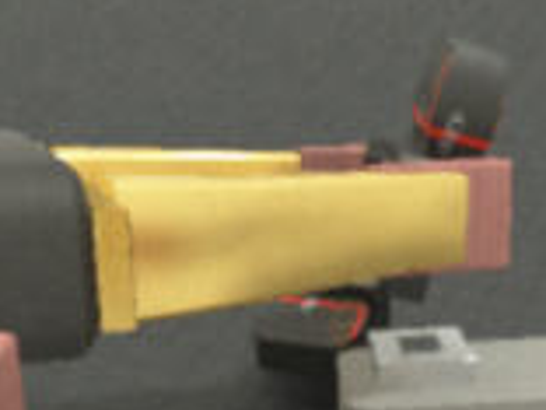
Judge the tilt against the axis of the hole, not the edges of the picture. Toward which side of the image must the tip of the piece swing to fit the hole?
Right
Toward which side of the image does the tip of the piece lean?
Left
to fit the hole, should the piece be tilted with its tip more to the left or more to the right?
right
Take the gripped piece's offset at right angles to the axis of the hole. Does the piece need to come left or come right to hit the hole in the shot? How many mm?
Right, 4.6 mm
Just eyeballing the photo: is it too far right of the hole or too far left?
It's too far left.
